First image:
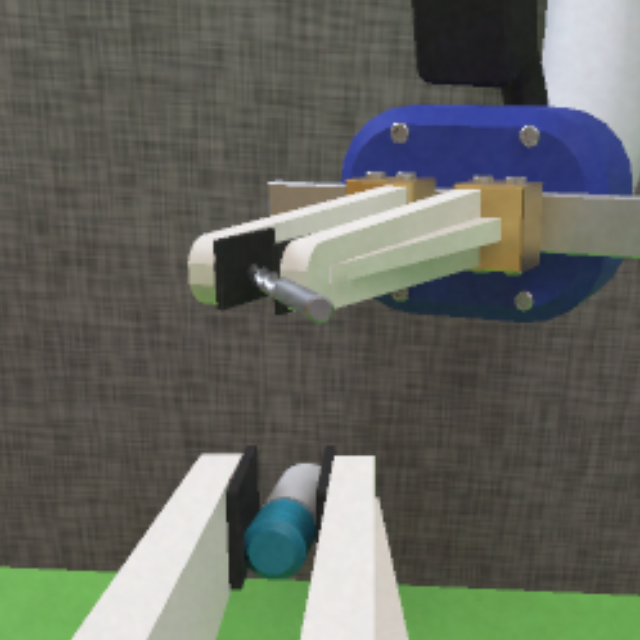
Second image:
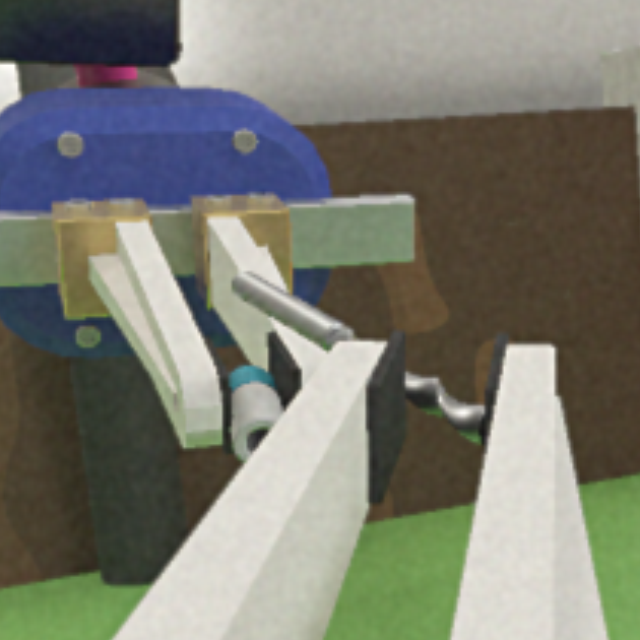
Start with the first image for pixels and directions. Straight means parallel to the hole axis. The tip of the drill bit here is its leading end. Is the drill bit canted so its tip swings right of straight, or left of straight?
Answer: Right
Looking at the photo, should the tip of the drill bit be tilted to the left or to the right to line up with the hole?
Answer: To the left.
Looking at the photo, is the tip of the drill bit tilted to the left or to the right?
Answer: To the right.
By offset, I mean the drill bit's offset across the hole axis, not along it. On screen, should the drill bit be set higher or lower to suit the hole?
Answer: lower
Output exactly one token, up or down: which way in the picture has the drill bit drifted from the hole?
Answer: up
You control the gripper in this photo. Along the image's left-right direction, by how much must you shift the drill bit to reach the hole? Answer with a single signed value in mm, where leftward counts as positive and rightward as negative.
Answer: +2.0 mm
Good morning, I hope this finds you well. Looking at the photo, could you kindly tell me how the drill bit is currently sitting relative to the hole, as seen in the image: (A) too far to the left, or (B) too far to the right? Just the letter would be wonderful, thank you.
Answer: B
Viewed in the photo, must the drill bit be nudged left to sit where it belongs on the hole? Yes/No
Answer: Yes
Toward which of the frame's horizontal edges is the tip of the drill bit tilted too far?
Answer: Toward the top edge
